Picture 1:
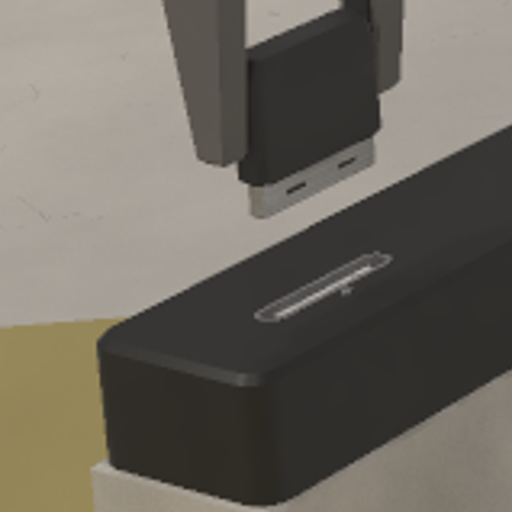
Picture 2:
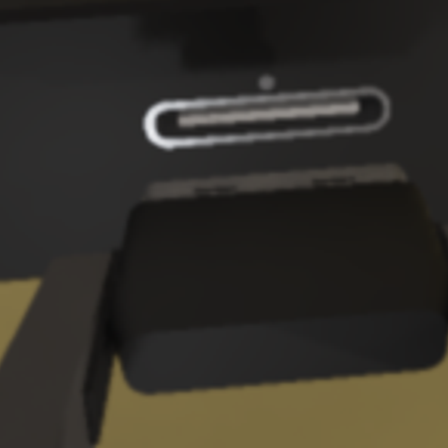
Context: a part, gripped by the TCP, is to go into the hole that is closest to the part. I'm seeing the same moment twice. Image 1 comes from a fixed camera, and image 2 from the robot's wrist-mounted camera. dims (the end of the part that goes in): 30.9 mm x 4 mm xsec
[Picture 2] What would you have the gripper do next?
It's lined up and straight, so guide it straight in.
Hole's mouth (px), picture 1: (324, 286)
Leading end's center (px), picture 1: (314, 189)
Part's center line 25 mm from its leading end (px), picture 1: (302, 57)
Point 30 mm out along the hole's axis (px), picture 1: (310, 130)
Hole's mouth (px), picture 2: (269, 117)
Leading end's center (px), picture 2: (274, 187)
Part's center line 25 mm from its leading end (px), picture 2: (284, 321)
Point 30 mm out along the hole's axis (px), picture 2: (277, 237)
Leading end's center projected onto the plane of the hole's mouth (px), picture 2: (270, 118)
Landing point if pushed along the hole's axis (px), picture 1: (322, 286)
